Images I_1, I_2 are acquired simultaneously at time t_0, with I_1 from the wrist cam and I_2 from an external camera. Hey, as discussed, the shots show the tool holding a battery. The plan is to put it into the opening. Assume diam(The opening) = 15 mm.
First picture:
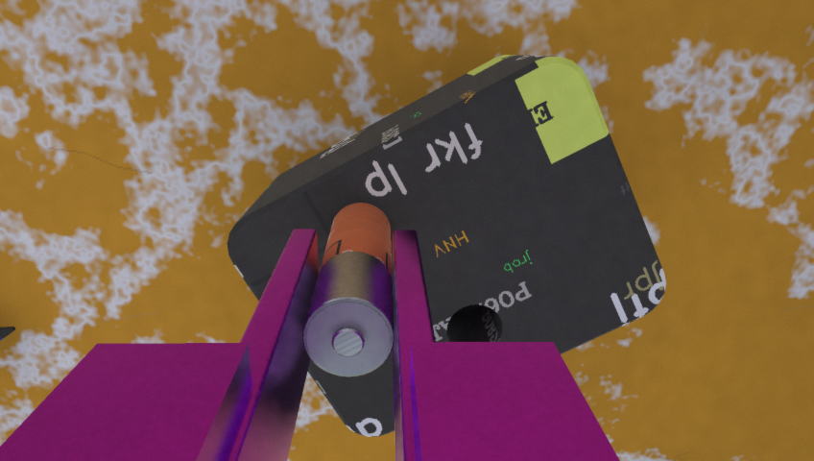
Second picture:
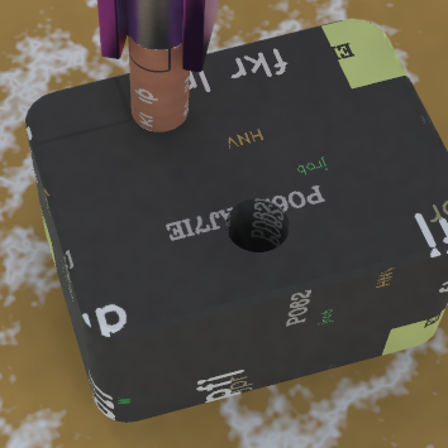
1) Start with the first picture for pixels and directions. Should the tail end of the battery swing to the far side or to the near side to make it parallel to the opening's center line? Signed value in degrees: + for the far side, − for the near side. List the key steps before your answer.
If it were straight, the battery would be seen about 19° from end-on
It's seen about 20° from end-on
Its tail end leans 20 - 19 = 1° to the far side, so its tip points to the near side
Final answer: -1
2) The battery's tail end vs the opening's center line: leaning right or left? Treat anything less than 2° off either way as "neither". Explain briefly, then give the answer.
Tip at (361, 230)
50 mm back along its center line: (348, 339)
If it were straight, that would be at (344, 334)
The difference has a component of 2.5 px right
At about 6.45 px/mm, that's 2.5 / 6.45 = 0.4 mm
Its tail end leans asin(0.4 / 50) = 0° that way
Final answer: neither
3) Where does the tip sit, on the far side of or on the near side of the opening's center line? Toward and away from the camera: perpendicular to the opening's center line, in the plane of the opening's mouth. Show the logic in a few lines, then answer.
The first picture: tip at (361, 230), opening at (474, 329)
The second picture: tip at (159, 109), opening at (257, 225)
Let g be the gap along the axis, d the offset away from the first picture's camera, and s the offset to the right in the first picture
s ≈ -25.3 mm
In the first picture it looks -30.4 mm out along the axis: 0.51 g + 0.85 d + 0.15 s = -30.4
In the second picture it looks 26.2 mm out along the axis: 0.54 g - 0.84 d + 0.06 s = 26.2
Solving: g = 1.4 mm, d = -32.1 mm
Final answer: Near side
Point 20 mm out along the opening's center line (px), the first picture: (487, 373)
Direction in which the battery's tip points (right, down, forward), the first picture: [-0.05, -0.34, 0.94]
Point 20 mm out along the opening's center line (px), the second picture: (263, 176)
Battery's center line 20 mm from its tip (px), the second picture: (159, 57)
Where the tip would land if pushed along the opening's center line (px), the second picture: (159, 112)
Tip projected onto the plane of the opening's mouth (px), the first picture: (361, 228)
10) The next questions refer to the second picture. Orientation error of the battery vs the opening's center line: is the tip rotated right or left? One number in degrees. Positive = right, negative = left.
0
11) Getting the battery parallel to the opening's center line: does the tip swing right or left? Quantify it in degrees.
0°
